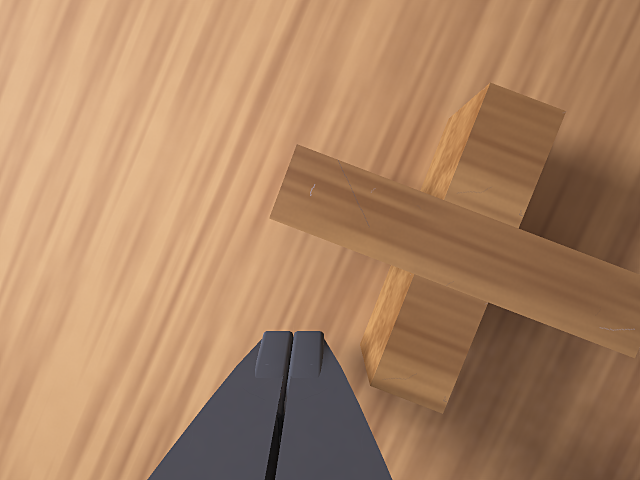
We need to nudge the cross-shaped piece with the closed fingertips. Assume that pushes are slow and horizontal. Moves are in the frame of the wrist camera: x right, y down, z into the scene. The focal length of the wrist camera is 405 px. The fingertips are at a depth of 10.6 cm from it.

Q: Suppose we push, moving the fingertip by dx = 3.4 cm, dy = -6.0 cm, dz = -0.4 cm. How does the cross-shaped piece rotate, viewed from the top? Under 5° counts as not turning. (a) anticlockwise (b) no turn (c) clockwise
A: c

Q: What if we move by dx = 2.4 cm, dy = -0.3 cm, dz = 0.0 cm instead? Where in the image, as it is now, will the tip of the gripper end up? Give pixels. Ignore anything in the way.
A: [385, 331]

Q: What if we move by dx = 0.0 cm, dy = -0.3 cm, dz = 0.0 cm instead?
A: [294, 331]

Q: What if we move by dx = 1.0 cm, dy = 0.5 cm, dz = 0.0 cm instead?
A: [331, 363]
